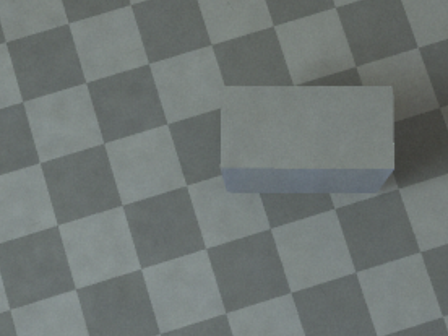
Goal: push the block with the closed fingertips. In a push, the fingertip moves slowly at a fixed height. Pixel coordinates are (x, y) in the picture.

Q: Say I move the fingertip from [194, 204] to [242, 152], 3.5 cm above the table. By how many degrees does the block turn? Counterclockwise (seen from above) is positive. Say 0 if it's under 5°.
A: -13
